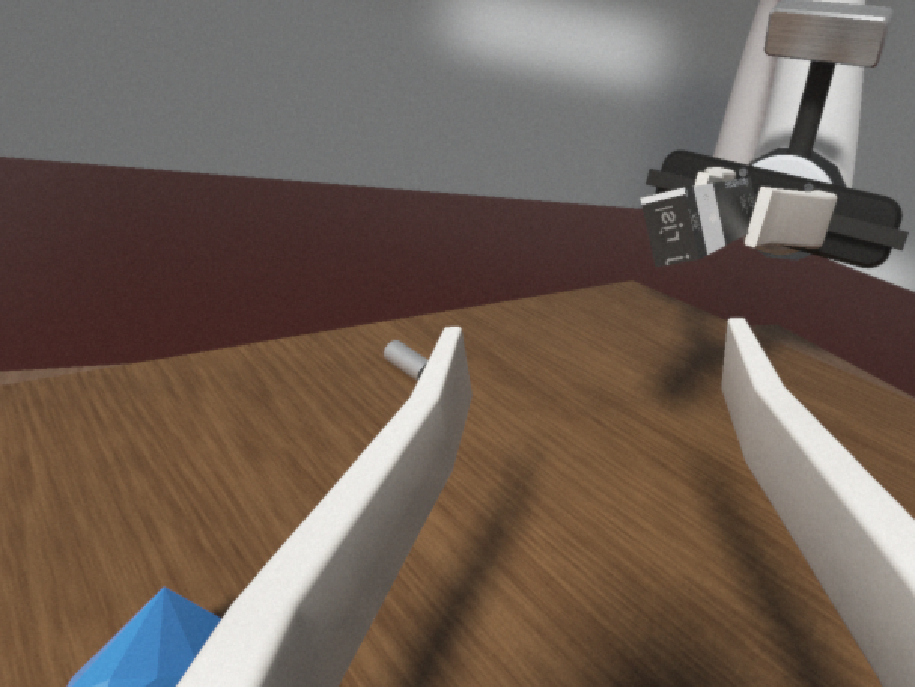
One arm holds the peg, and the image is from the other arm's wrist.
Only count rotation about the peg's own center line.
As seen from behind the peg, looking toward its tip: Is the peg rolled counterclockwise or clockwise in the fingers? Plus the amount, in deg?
27 deg clockwise
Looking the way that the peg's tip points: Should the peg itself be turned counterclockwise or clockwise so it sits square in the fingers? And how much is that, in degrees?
27 deg counterclockwise
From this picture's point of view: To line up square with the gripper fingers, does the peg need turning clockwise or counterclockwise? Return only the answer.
clockwise
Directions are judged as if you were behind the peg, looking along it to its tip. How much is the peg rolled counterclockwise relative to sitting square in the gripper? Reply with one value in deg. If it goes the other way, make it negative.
-27
